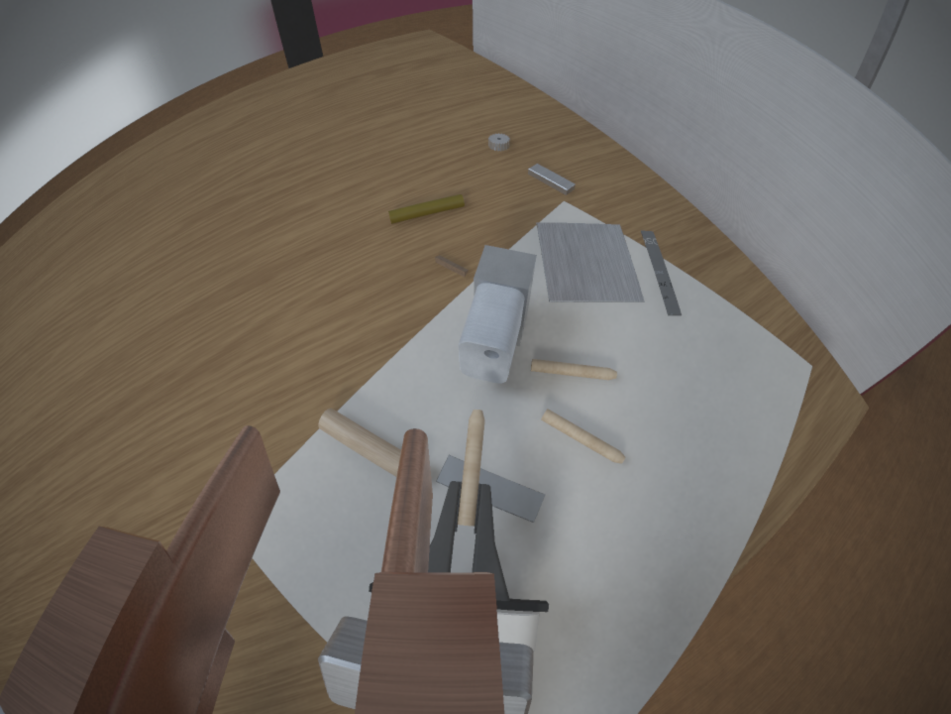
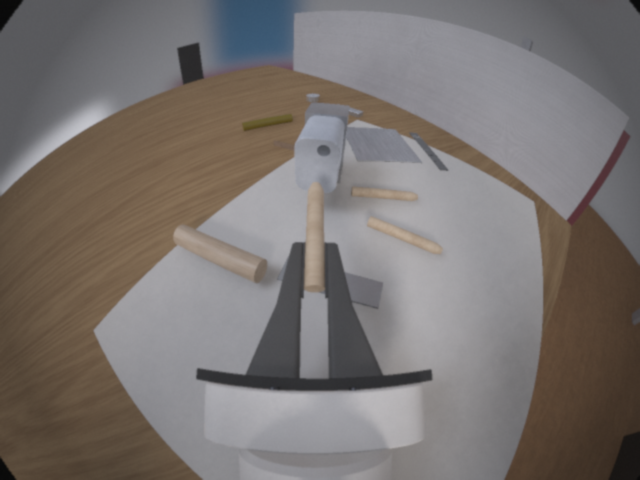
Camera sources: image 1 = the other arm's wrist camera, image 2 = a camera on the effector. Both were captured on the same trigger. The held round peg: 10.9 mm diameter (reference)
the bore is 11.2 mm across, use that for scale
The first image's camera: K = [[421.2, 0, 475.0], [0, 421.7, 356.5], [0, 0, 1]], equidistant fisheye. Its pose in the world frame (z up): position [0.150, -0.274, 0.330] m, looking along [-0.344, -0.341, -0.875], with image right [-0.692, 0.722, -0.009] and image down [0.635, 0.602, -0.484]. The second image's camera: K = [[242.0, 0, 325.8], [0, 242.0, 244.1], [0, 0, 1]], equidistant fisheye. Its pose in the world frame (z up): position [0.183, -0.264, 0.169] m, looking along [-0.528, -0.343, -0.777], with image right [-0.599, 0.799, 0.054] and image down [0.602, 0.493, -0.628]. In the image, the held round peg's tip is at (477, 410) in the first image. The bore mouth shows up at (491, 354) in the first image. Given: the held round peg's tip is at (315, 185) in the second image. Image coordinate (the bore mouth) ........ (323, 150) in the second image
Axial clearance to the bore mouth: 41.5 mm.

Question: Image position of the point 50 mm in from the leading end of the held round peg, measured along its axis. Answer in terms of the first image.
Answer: (470, 484)
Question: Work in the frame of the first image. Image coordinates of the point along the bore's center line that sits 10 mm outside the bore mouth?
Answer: (488, 366)
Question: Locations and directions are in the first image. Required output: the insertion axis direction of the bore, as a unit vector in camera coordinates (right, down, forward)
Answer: [0.25, -0.85, 0.47]
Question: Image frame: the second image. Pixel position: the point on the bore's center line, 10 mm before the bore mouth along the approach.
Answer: (321, 156)
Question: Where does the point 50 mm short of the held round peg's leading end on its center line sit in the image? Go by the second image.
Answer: (314, 245)
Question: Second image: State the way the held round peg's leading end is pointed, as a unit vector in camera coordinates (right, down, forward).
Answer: [-0.01, -0.85, 0.53]
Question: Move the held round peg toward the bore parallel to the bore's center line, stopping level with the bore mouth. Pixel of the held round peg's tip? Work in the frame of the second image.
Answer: (324, 156)
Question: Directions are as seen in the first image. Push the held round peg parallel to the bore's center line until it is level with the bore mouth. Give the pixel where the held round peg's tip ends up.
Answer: (492, 358)
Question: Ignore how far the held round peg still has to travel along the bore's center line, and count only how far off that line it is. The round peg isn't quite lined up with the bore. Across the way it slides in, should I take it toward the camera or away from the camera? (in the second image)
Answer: toward
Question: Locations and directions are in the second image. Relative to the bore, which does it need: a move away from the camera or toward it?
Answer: toward
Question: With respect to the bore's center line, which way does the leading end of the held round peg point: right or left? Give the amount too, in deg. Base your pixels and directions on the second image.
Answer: Left, 10°
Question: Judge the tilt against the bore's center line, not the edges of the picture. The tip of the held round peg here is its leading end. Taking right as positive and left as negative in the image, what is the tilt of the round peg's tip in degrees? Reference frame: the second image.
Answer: -10°
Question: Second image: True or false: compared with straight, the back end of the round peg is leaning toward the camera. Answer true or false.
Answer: false
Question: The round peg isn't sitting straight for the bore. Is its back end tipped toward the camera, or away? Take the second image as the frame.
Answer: Away
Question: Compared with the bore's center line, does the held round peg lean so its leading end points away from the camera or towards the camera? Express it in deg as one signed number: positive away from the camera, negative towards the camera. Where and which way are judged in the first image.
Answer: -6
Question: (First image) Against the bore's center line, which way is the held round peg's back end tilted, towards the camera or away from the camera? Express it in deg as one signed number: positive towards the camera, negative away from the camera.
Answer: -6
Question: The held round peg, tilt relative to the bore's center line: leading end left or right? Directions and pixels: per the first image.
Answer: Left
